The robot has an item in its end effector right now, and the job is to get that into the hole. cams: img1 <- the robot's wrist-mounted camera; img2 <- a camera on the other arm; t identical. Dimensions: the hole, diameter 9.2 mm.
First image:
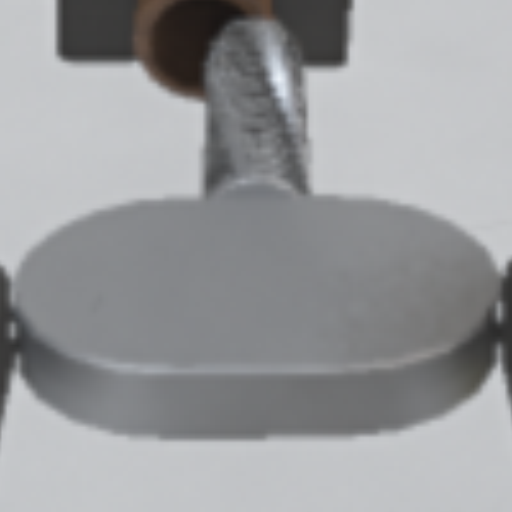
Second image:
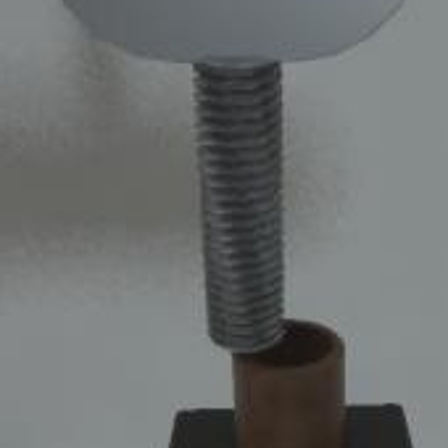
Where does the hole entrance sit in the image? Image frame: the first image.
(204, 43)

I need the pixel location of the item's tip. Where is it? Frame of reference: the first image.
(255, 60)

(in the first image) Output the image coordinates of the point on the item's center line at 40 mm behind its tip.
(257, 313)

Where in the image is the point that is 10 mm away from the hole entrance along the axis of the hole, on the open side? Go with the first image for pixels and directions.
(203, 102)

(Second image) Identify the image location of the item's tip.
(246, 332)

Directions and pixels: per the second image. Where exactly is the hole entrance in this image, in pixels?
(288, 344)

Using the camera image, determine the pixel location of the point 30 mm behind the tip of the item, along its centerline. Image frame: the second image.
(236, 36)

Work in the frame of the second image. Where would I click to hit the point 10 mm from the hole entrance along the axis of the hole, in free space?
(286, 254)

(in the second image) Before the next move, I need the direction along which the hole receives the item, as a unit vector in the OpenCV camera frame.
[0.01, 0.88, 0.47]

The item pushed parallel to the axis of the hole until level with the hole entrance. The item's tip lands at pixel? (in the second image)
(246, 340)

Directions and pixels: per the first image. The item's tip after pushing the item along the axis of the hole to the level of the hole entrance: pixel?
(255, 55)

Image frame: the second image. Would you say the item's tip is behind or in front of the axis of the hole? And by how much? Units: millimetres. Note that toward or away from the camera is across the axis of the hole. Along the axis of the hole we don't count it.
behind, 1 mm

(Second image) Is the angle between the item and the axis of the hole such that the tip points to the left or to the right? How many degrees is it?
left, 1°

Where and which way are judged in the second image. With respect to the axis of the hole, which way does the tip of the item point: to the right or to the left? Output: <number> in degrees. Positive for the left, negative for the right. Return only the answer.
1

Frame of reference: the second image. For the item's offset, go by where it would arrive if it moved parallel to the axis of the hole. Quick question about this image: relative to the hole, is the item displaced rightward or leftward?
It's displaced leftward.

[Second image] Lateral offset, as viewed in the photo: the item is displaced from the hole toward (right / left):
Left

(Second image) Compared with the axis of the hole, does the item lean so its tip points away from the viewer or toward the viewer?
away

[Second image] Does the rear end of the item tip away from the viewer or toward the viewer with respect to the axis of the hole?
toward
